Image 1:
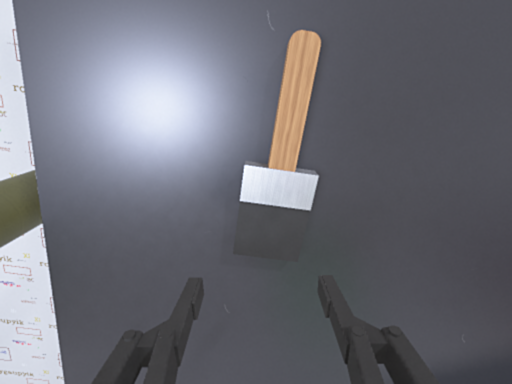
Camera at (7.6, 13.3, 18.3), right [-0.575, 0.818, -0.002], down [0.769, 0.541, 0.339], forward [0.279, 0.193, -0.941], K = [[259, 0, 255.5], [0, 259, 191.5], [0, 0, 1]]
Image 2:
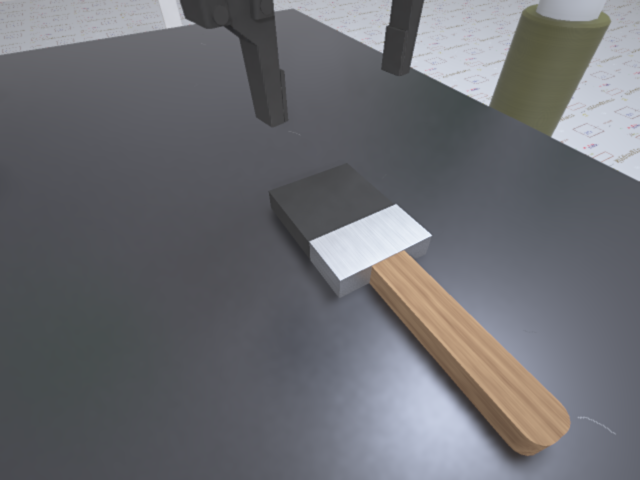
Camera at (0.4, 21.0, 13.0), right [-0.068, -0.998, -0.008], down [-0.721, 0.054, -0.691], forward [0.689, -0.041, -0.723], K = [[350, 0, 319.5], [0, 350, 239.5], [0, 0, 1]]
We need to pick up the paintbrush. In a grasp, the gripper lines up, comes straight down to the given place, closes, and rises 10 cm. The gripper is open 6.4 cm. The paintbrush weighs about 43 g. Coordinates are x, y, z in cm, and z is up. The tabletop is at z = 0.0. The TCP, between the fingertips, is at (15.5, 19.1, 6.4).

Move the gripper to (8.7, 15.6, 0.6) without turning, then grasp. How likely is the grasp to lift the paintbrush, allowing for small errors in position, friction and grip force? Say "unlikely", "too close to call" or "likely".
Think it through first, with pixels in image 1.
Open fingertips: (227, 134) and (322, 132)
Their height above the table: 0.6 cm
Way in: clear.
The fingers overlap it by 0.6 cm from their tips.
Width at the pads: 1.8 cm
Once gripped, the pads press on it head-on.
Weight: about 43 g
Center of mass: (278, 179), 3.3 cm horizontally from the middle of where it's gripped
The pads can hold that.
Answer: likely
